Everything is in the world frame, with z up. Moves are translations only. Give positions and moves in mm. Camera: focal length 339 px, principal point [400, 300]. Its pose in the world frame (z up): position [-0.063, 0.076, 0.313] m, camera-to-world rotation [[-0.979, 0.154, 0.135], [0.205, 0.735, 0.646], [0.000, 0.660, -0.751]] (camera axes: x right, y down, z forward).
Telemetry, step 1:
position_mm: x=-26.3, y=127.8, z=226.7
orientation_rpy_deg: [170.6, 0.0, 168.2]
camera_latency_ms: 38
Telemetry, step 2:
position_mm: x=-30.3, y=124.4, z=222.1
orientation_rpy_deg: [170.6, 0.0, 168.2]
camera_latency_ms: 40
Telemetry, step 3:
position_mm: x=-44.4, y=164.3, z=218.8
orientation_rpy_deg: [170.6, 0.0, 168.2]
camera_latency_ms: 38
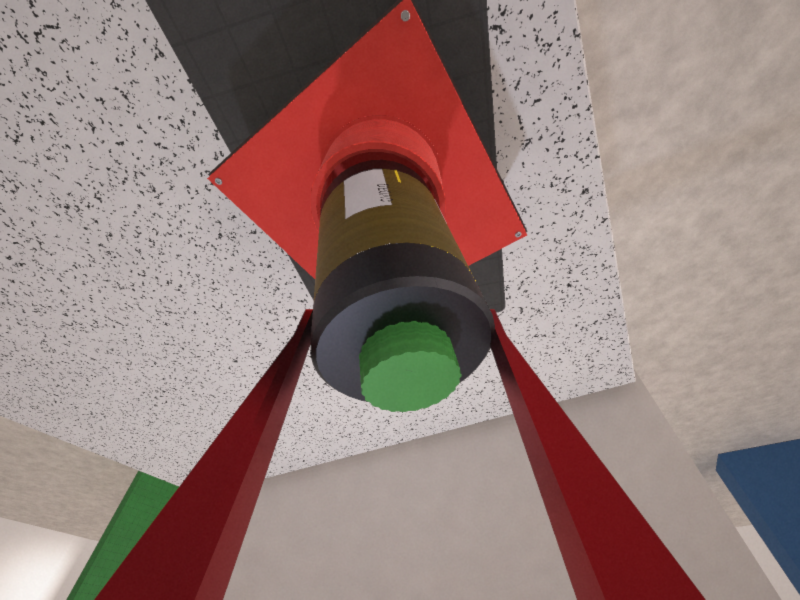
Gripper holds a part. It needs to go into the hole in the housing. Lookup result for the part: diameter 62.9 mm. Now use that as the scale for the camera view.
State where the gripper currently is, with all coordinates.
x=-44.4, y=164.3, z=218.8
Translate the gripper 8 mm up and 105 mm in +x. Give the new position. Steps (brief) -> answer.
Now at x=-44.4, y=164.3, z=218.8
Move by x=105.0, y=0.0, z=8.0
x: -44.4 + 105.0 = 60.6
y: 164.3 + 0.0 = 164.3
z: 218.8 + 8.0 = 226.8
Final answer: x=60.6, y=164.3, z=226.8
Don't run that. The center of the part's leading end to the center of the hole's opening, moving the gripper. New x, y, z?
x=-44.1, y=164.4, z=214.5
